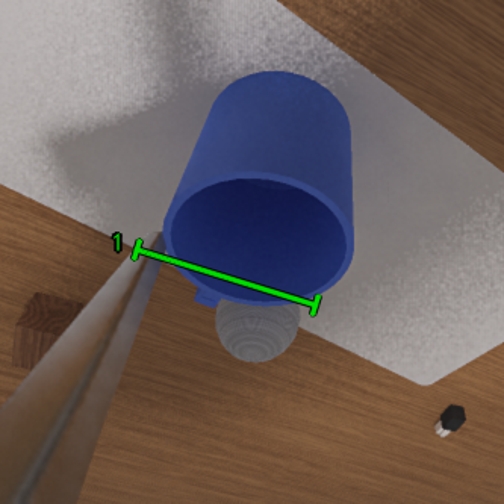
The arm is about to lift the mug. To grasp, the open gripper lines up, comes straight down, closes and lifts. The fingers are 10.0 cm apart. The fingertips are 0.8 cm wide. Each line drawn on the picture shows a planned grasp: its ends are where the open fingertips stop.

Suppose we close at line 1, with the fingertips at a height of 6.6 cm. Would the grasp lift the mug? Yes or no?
Yes
